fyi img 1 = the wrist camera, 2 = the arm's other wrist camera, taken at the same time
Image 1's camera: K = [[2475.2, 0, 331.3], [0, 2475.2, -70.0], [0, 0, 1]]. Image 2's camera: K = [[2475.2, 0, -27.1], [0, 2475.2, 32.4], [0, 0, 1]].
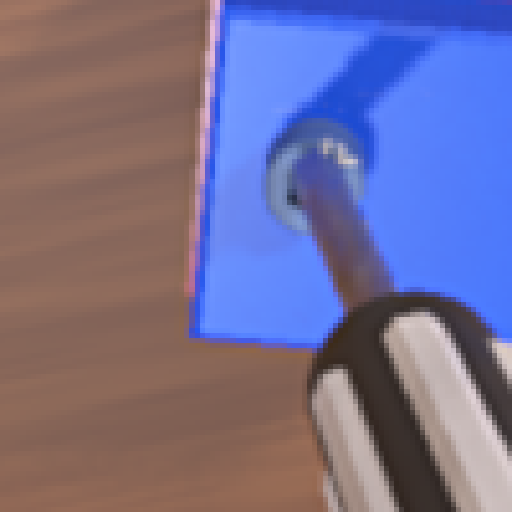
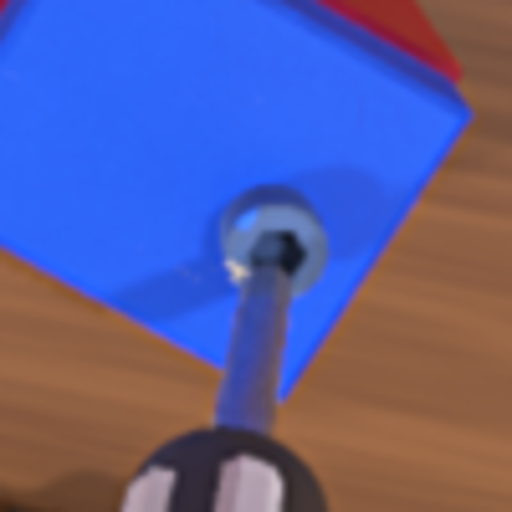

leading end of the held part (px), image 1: (315, 172)
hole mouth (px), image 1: (314, 189)
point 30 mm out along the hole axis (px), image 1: (306, 316)
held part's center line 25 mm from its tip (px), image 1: (353, 260)
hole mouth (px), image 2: (277, 254)
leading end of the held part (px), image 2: (267, 285)
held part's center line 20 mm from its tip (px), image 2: (254, 361)
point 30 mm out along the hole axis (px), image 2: (316, 376)
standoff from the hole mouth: 2.2 mm
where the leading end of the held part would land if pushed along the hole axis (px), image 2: (264, 277)
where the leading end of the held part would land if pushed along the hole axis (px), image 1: (315, 164)
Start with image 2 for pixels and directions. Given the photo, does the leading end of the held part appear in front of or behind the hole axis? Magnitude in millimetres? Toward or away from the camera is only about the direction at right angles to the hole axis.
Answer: behind, 1.8 mm
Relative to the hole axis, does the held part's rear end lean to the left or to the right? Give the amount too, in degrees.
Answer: left, 8.1°
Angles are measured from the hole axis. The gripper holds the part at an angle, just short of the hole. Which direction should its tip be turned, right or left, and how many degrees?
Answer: Left, 8.1 degrees
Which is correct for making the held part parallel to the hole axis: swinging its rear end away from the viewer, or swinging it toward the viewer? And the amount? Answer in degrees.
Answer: away, 3.7°
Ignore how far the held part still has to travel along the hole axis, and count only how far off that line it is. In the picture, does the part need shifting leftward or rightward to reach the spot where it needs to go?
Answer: It needs shifting rightward.
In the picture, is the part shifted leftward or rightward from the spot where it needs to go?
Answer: It's shifted leftward.
